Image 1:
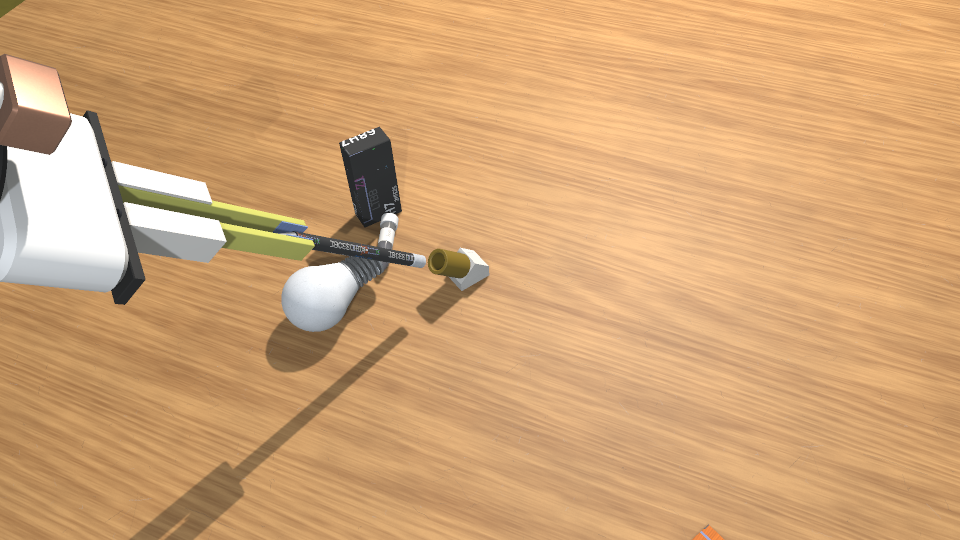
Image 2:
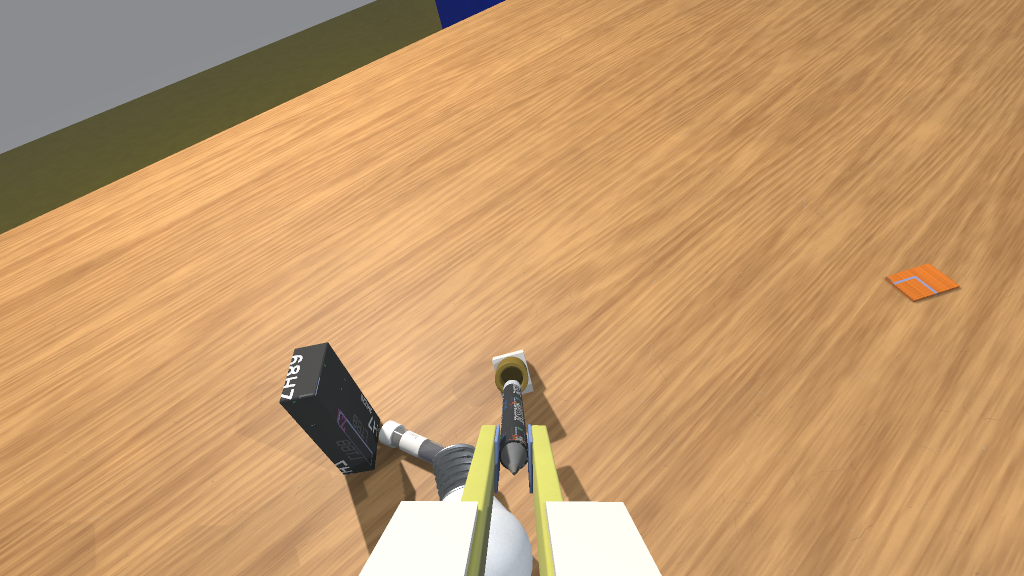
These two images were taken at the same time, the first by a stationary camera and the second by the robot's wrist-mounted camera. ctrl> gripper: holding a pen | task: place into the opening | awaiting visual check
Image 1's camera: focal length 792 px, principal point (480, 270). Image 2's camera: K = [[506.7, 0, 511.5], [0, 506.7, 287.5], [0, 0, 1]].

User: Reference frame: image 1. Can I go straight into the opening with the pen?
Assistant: No. Move the pen 2.4 mm toward the top of the picture and 1.7 mm nearer to the camera. Then guide it straight in.
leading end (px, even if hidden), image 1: (422, 261)
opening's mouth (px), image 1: (437, 261)
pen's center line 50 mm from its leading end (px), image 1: (374, 253)
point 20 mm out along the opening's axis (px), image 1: (419, 258)
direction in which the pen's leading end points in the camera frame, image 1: [0.61, 0.11, 0.79]
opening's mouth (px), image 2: (511, 378)
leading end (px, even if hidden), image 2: (512, 388)
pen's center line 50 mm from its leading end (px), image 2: (512, 407)
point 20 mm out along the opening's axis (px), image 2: (511, 384)
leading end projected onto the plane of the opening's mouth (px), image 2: (512, 383)
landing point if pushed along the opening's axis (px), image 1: (435, 264)
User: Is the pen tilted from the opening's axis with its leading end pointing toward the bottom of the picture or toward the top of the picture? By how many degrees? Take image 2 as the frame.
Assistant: 0 degrees
